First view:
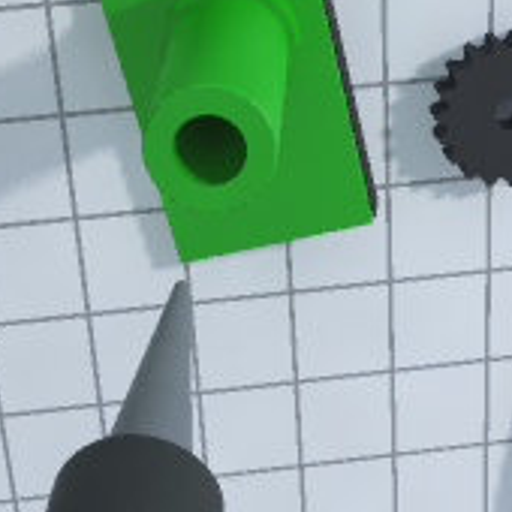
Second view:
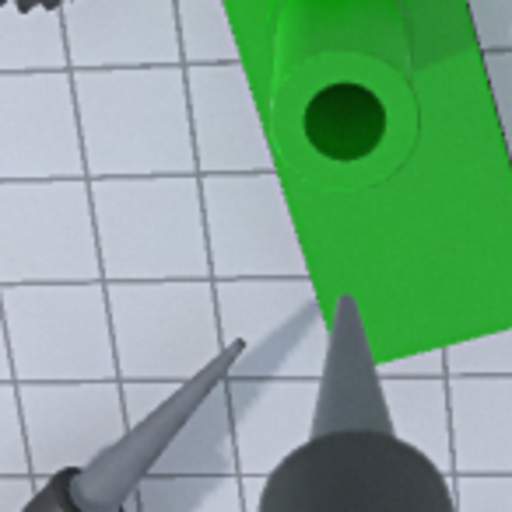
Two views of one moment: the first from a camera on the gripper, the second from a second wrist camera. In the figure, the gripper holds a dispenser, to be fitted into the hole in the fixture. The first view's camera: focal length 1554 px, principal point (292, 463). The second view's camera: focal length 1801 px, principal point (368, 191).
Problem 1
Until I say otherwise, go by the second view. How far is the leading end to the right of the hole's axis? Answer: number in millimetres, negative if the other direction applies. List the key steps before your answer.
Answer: Leading end at (346, 303), hole at (345, 121)
Gap along the axis ≈ 60.9 mm
Pushed straight in, it lands at (339, 149)
Its miss has a component of 6.8 px to the left
Scale that way ≈ 6.57 px/mm
Offset = 6.8 / 6.57 = 1.0 mm
Answer: -1.0
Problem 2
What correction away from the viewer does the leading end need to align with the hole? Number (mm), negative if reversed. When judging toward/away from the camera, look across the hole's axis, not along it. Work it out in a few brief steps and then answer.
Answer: The second view: leading end at (346, 303), hole at (345, 121)
The first view: leading end at (182, 288), hole at (209, 150)
Let g be the gap along the axis, d the offset away from the second view's camera, and s the offset to the right in the second view
s ≈ -1.0 mm
In the second view it looks 22.0 mm out along the axis: 0.29 g + 0.96 d + 0.01 s = 22.0
In the first view it looks 18.4 mm out along the axis: 0.37 g - 0.91 d + 0.2 s = 18.4
Solving: g = 61.2 mm, d = 4.4 mm
Answer: -4.4
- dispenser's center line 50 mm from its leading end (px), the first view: (140, 497)
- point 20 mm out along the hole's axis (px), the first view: (200, 197)
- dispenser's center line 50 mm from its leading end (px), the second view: (355, 506)
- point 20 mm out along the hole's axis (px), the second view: (347, 162)
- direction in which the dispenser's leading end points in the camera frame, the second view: [-0.03, -0.33, 0.94]
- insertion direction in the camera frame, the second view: [-0.03, -0.33, 0.94]
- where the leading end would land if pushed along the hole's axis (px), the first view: (214, 125)
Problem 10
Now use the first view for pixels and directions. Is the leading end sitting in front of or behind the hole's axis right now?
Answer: in front
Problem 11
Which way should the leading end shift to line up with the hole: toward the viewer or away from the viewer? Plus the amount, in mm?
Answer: away, 4.5 mm
